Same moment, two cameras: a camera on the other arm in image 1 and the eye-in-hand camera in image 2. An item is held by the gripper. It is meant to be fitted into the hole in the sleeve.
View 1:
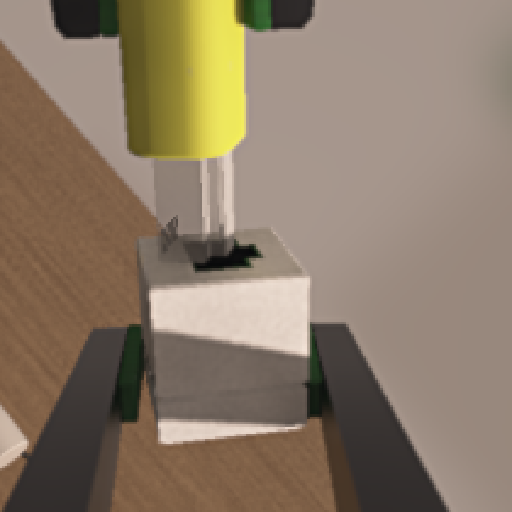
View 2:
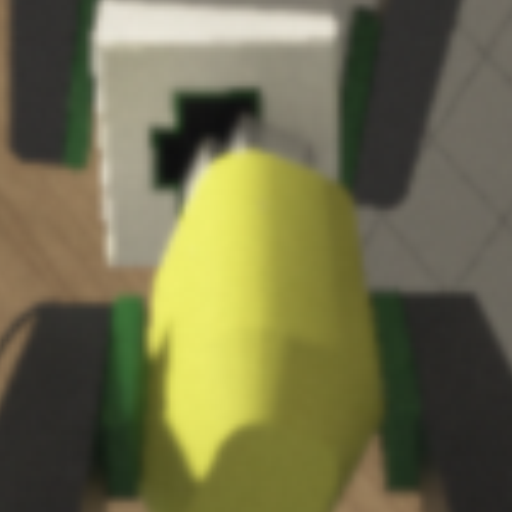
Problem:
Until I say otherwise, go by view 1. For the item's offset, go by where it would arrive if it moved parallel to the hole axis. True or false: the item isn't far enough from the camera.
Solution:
False
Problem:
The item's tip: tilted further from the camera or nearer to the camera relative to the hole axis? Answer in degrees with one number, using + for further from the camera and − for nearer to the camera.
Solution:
0
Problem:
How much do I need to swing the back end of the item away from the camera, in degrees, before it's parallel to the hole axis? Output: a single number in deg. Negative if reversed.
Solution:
0
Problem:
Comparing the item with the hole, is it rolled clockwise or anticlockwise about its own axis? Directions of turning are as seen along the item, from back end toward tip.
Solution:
clockwise
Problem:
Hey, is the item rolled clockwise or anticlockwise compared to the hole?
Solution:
clockwise
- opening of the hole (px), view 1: (216, 254)
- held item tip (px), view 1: (192, 250)
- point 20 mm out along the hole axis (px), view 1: (211, 110)
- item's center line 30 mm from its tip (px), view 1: (183, 29)
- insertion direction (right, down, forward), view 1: [0.03, 0.91, 0.41]
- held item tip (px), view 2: (253, 181)
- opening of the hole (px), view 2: (219, 156)
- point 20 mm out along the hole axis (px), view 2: (218, 254)
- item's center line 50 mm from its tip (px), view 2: (261, 484)
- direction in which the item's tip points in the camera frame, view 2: [-0.02, -0.49, 0.87]
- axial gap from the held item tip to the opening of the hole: 0.2 mm
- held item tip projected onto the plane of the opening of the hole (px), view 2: (253, 181)
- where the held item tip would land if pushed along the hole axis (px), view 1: (192, 251)
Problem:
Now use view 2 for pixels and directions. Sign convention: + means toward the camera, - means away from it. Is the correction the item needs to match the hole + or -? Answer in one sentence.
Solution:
The correction is +.
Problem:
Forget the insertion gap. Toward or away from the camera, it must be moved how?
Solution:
Toward the camera
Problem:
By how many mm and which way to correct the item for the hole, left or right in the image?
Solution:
3.0 mm left
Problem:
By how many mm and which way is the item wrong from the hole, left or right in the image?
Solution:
3.0 mm right
